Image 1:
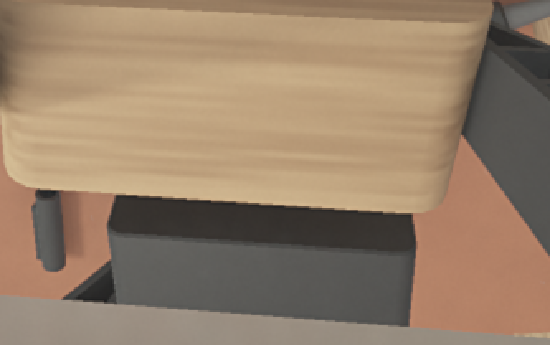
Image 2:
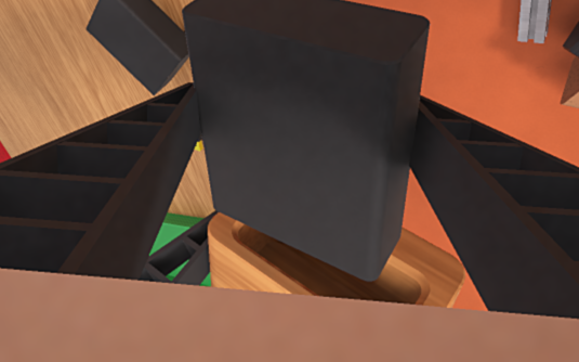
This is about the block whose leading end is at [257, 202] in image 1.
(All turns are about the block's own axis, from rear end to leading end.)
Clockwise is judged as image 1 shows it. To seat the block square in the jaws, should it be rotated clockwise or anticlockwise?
clockwise
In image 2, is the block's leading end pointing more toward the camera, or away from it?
away
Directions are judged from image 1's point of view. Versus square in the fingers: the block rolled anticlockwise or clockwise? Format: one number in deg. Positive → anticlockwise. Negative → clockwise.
29
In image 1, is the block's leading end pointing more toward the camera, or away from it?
toward
